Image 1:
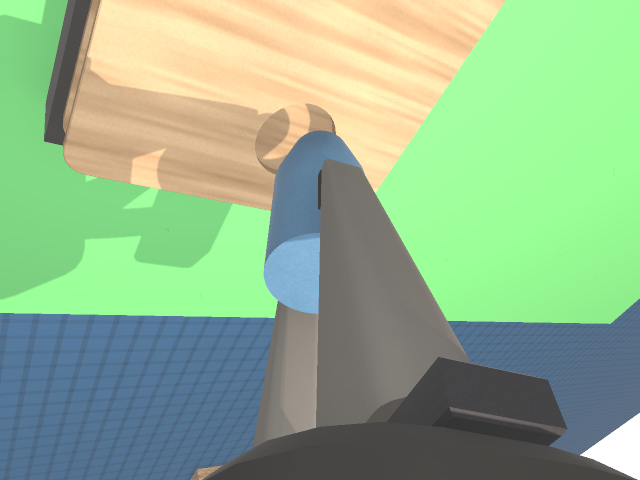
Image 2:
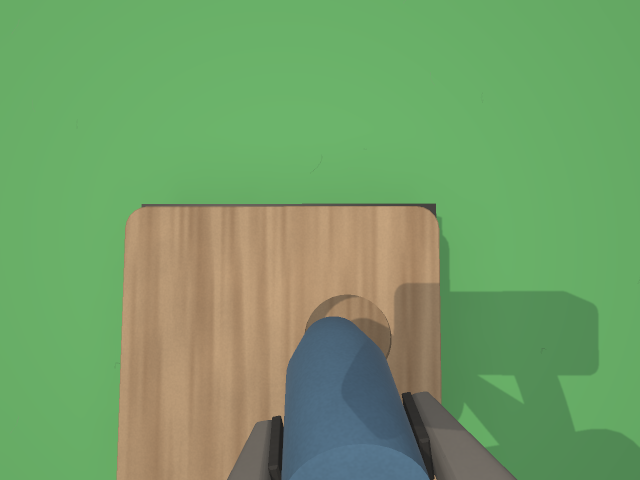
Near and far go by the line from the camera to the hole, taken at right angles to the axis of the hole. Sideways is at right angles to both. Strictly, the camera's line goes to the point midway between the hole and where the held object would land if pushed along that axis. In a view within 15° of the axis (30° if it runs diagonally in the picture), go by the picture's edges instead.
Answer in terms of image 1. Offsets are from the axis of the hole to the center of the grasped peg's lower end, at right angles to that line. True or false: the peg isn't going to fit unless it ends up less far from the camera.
False
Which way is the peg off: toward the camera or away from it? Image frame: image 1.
Toward the camera, 2 mm.
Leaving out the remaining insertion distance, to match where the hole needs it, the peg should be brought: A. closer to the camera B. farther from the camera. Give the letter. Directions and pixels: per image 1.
B
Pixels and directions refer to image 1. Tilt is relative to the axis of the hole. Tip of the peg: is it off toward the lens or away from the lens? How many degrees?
Away from the lens, 13°
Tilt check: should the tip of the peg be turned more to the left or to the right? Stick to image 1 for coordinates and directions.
left
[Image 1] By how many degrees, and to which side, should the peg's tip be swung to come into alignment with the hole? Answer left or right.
16 degrees, left
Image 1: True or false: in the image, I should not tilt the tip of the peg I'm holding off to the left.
False
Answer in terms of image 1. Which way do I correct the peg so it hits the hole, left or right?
left
